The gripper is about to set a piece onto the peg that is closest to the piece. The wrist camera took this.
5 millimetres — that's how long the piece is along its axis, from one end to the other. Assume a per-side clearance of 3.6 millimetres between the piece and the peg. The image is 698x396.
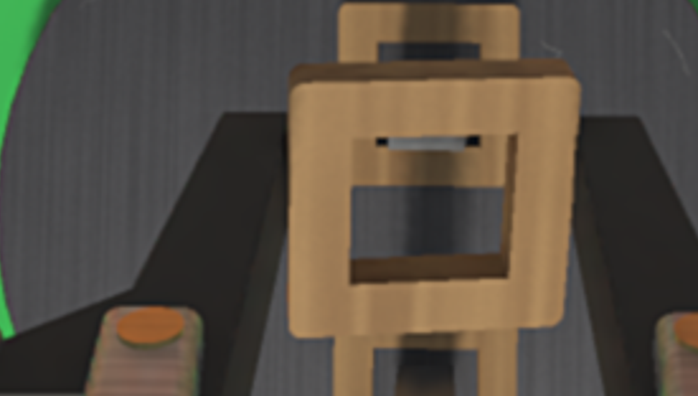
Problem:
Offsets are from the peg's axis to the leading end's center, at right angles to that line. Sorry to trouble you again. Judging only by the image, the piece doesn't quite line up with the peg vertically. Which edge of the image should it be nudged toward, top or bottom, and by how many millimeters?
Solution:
Top, 6.4 mm
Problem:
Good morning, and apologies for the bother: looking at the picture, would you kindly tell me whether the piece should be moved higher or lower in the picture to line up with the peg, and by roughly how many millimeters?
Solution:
Higher, by 6.4 mm
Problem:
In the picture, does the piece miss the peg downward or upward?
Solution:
It misses downward in the picture.
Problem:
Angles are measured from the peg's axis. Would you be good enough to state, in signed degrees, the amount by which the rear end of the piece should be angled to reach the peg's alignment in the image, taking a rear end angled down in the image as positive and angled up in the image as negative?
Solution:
-23°
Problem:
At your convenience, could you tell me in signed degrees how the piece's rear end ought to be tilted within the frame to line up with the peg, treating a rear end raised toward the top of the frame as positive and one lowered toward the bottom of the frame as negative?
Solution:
+23°
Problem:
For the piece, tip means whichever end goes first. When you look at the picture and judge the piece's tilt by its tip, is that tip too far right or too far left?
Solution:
The tip is too far left.
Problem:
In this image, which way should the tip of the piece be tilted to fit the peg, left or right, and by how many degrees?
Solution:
Right, 8 degrees
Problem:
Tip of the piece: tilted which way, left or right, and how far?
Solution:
8° to the left
